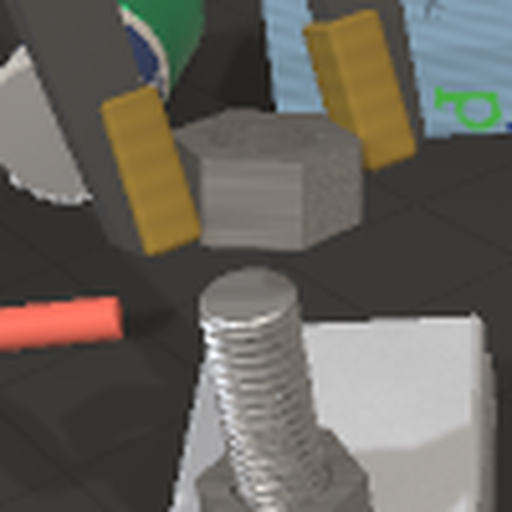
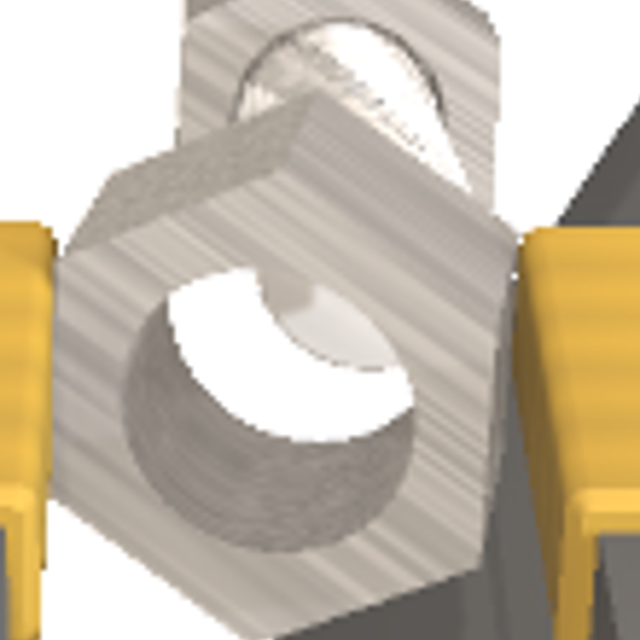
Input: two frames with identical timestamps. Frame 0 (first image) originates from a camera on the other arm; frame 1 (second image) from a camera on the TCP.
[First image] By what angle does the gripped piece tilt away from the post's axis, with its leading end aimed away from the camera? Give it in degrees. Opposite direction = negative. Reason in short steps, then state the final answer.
If it were straight, the gripped piece would be seen about 58° from end-on
It's seen about 70° from end-on
Its back end leans 70 - 58 = 12° away from the camera, so its leading end points towards the camera
Answer: -12
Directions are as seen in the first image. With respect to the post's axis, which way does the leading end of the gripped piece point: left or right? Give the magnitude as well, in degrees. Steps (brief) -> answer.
Leading end at (264, 220)
10 mm back along its center line: (264, 120)
If it were straight, that would be at (250, 130)
The difference has a component of 15.7 px right
At about 10.67 px/mm, that's 15.7 / 10.67 = 1.5 mm
Its back end leans asin(1.5 / 10) = 9° that way, so its leading end points left
Answer: 9° left
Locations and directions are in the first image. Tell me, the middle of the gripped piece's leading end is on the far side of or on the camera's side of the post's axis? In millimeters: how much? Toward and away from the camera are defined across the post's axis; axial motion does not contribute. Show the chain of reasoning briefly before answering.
The first image: leading end at (264, 220), post at (246, 295)
The second image: leading end at (305, 310), post at (370, 259)
Let g be the gap along the axis, d the offset away from the first image's camera, and s the offset to the right in the first image
s ≈ 2.9 mm
In the first image it looks 6.7 mm out along the axis: 0.83 g + 0.56 d - 0.01 s = 6.7
In the second image it looks 1.3 mm out along the axis: 0.29 g + 0.78 d - 0.55 s = 1.3
Solving: g = 7.5 mm, d = 0.9 mm
Answer: 0.9 mm to the far side
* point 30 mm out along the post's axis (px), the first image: (201, 20)
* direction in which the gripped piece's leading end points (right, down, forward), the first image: [-0.06, 0.93, 0.37]
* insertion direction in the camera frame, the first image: [0.04, 0.82, 0.58]
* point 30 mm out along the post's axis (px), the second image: (436, 541)
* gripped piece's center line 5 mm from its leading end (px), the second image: (282, 368)
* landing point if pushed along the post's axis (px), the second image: (297, 254)
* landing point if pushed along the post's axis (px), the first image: (275, 285)
